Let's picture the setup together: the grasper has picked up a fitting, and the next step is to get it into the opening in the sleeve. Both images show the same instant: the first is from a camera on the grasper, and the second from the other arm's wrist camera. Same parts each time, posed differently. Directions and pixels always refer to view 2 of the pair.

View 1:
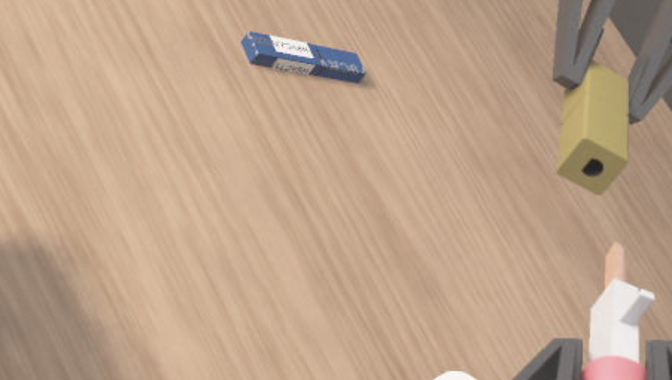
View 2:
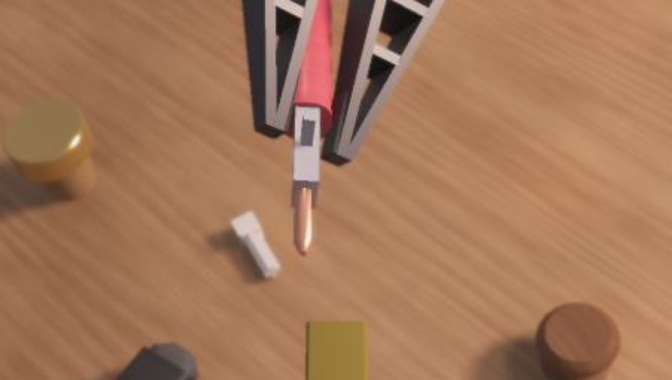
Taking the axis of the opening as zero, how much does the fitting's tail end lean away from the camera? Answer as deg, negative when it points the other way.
0
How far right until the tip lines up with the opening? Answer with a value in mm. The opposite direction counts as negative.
7

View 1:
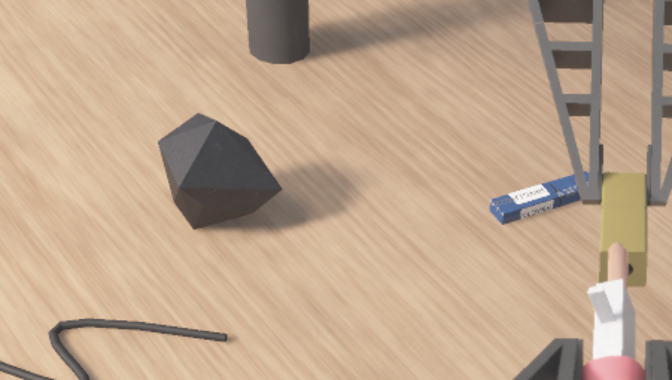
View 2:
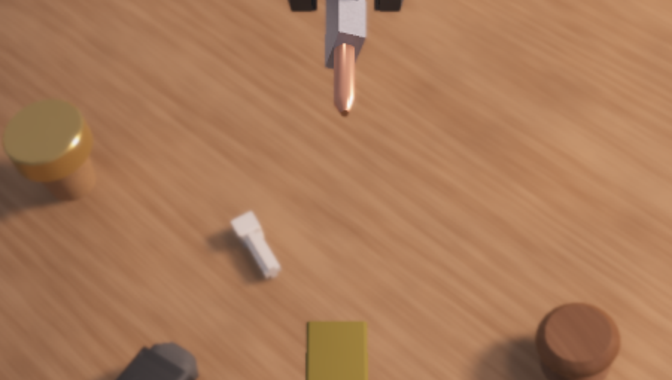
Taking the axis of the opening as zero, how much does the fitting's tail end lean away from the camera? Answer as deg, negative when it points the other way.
0
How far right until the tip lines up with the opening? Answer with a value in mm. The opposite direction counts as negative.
-2

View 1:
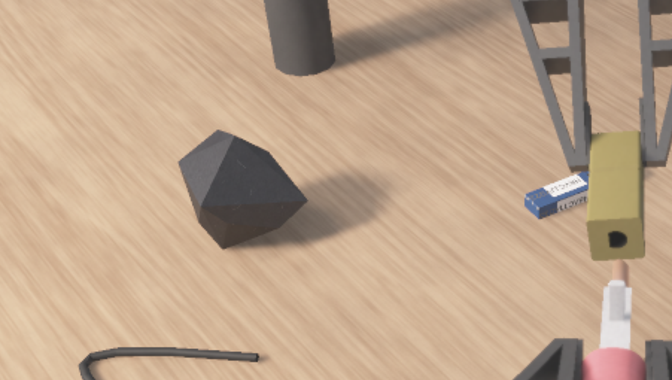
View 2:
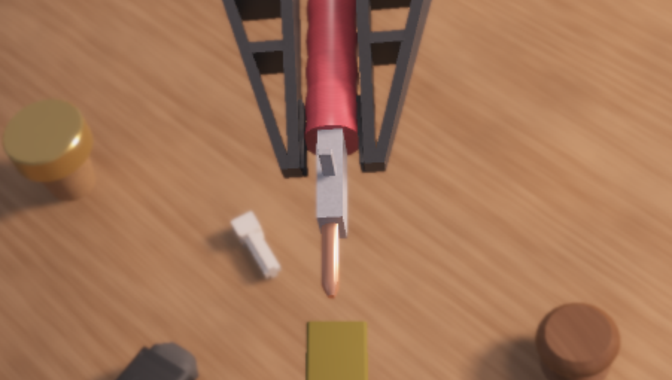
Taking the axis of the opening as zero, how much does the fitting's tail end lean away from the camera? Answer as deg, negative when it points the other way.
-9
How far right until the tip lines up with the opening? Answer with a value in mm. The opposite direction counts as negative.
1

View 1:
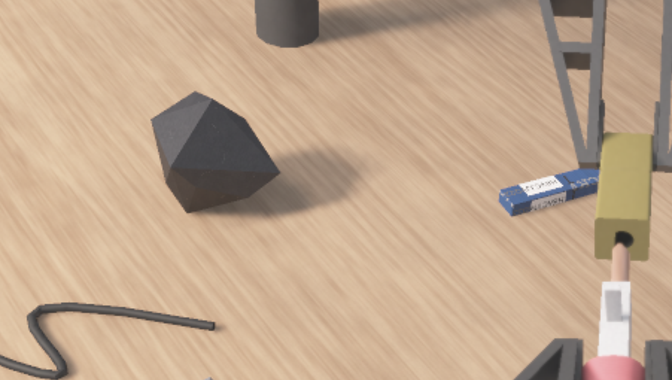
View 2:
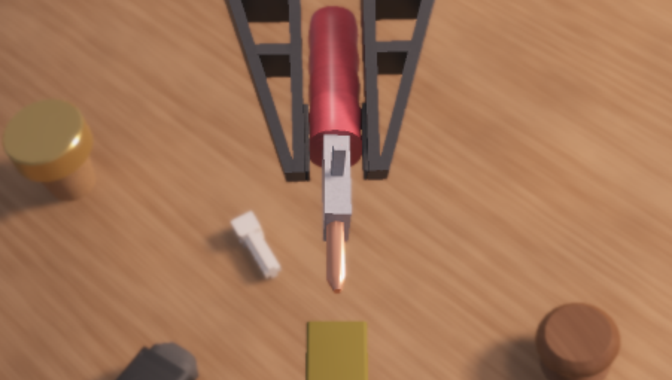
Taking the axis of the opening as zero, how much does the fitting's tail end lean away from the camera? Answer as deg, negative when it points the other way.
0
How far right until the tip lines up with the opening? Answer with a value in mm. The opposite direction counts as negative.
0

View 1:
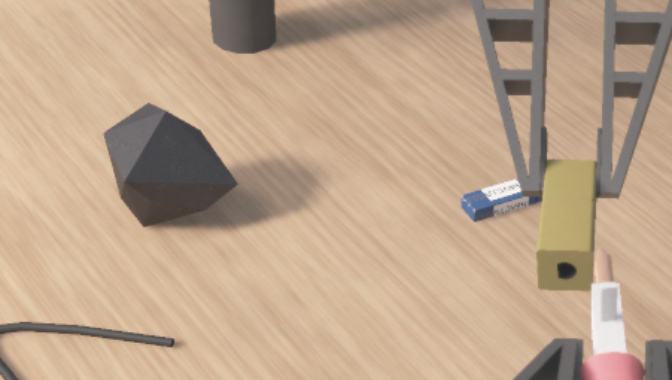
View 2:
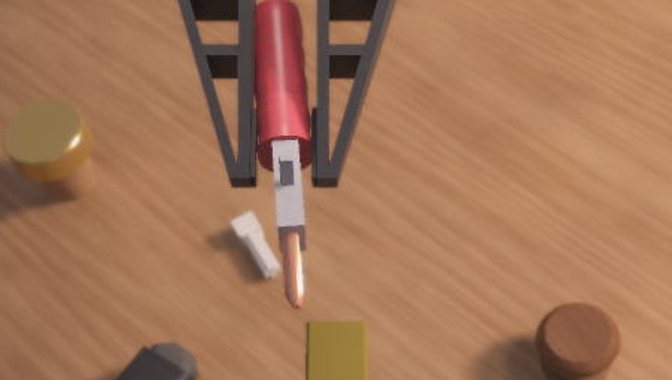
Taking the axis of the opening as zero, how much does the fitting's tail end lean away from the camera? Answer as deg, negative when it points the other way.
-4
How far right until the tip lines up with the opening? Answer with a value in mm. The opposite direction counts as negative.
8
